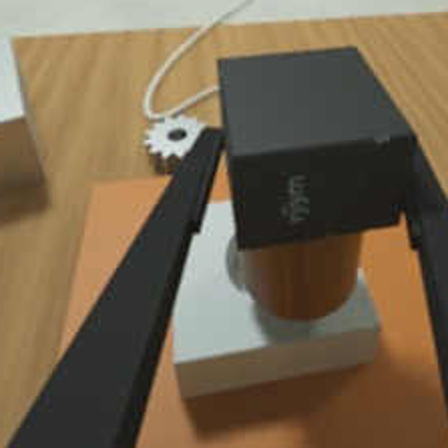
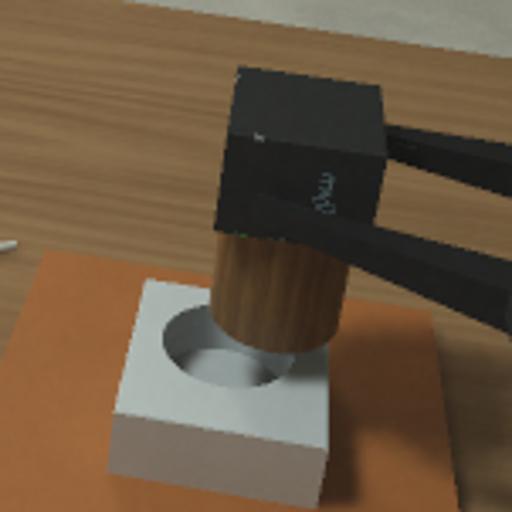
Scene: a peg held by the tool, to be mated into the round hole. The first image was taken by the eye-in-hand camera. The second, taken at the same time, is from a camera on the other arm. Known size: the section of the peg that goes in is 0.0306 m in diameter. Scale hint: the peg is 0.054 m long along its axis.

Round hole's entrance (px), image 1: [279, 255]
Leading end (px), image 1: [298, 262]
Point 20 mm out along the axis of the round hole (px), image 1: [281, 207]
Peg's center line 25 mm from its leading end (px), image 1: [301, 194]
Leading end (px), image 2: [273, 311]
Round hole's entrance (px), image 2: [227, 344]
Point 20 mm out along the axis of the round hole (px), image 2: [239, 273]
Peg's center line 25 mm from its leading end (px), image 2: [288, 221]
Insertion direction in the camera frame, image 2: [-0.10, 0.90, 0.42]
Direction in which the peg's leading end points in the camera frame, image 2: [-0.09, 0.89, 0.44]
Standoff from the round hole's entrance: 9.3 mm
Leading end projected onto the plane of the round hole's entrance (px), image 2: [267, 343]
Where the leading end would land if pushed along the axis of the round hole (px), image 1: [297, 283]

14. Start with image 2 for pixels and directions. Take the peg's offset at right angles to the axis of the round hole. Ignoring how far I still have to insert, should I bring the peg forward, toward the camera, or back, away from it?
I should bring it forward.

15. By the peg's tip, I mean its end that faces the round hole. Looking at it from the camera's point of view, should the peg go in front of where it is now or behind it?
front
